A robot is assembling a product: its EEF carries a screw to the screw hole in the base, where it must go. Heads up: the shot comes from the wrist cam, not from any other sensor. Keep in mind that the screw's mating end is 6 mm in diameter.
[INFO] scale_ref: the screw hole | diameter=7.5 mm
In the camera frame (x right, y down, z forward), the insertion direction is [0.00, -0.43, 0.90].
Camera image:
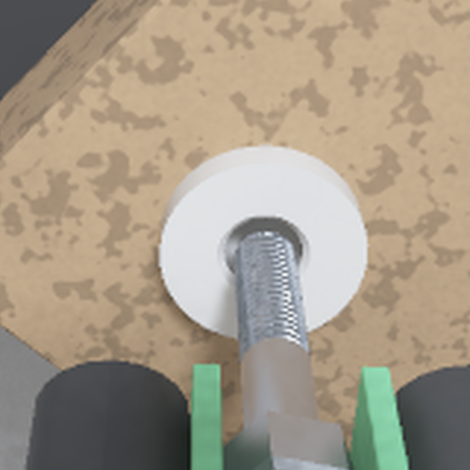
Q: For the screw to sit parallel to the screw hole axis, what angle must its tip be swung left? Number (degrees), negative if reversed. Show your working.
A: Tip at (264, 256)
20 mm back along its center line: (278, 391)
If it were straight, that would be at (278, 391)
The difference has a component of 0.3 px left
At about 12.63 px/mm, that's 0.3 / 12.63 = 0.0 mm
Its tail end leans asin(0.0 / 20) = 0° that way
Answer: 0

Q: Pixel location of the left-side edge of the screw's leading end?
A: (234, 259)

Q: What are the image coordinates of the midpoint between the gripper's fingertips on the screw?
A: (284, 437)

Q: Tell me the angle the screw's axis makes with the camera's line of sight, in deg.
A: 32°

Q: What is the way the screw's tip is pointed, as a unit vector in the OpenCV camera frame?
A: [0.00, -0.43, 0.90]

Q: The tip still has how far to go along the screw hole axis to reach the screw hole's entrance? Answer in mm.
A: 0.2 mm

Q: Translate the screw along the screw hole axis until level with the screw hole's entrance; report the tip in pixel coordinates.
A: (264, 255)
